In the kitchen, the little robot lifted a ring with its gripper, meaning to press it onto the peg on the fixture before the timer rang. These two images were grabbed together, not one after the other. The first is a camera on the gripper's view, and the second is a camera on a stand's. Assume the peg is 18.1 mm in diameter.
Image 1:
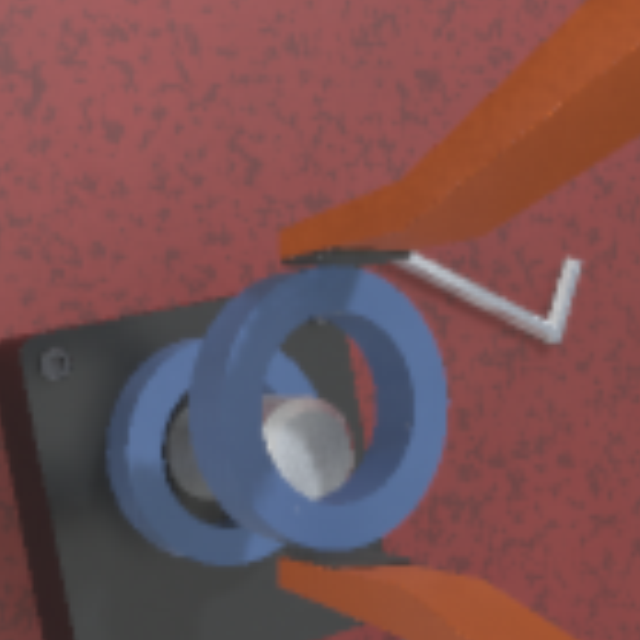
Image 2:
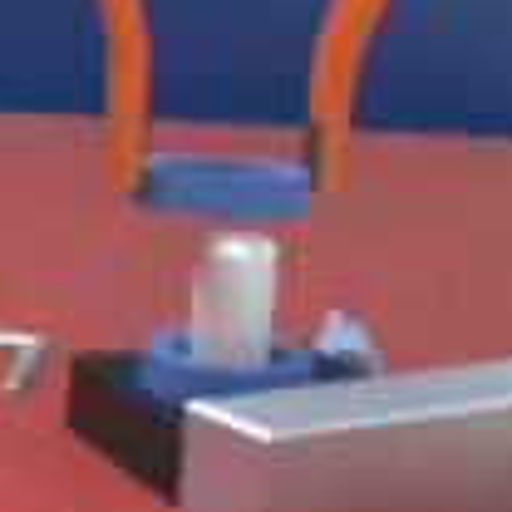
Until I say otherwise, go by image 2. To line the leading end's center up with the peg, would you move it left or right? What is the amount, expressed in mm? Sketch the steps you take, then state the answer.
Leading end at (217, 206), peg at (237, 238)
Gap along the axis ≈ 8.8 mm
Pushed straight on, it lands at (214, 244)
Its miss has a component of 22.7 px left
Scale that way ≈ 4.47 px/mm
Offset = 22.7 / 4.47 = 5.1 mm
So: Right, 5.1 mm
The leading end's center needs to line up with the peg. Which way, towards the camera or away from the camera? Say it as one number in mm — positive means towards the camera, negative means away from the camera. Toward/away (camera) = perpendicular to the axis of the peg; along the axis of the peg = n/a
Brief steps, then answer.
Image 2: leading end at (217, 206), peg at (237, 238)
Image 1: leading end at (303, 407), peg at (313, 456)
Let g be the gap along the axis, d the offset away from image 2's camera, and s the offset to the right in image 2
s ≈ -5.1 mm
In image 2 it looks 6.7 mm out along the axis: 0.98 g + 0.21 d = 6.7
In image 1 it looks -1.9 mm out along the axis: 0.54 g + 0.83 d - 0.18 s = -1.9
Solving: g = 8.8 mm, d = -9.1 mm
So: -9.1
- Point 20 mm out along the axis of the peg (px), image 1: (390, 461)
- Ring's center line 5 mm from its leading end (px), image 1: (324, 407)
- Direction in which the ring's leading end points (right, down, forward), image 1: [-0.52, -0.01, 0.86]
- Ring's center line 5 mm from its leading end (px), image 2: (219, 184)
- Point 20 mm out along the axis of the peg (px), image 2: (244, 151)
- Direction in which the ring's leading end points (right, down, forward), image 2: [-0.05, 0.99, 0.10]
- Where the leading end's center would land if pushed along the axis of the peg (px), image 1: (273, 407)
